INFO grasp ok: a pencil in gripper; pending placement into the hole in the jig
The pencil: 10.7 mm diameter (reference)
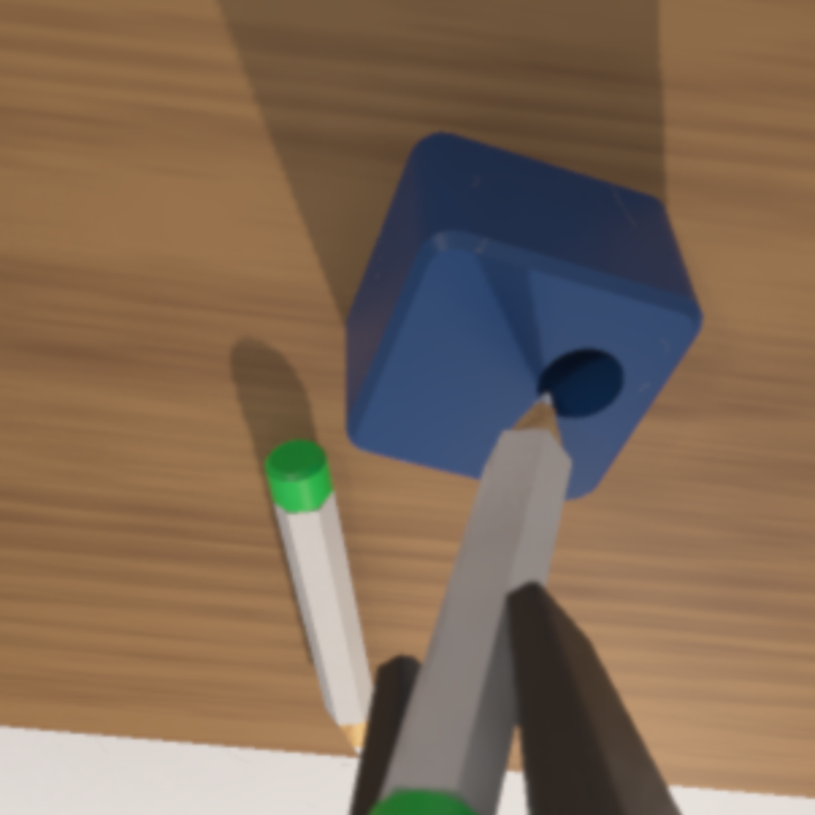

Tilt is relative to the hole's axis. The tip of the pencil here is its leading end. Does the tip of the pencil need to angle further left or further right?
Further left
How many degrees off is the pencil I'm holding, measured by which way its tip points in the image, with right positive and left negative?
11°
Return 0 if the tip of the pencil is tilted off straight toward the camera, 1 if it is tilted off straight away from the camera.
1
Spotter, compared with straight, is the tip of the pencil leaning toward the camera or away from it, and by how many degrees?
Away from the camera, 14°
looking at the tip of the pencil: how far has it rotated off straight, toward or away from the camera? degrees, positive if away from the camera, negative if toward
+14°
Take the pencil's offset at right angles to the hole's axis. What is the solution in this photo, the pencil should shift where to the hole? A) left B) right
B
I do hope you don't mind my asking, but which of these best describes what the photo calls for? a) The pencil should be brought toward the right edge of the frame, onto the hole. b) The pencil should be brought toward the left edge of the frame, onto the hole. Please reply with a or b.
a
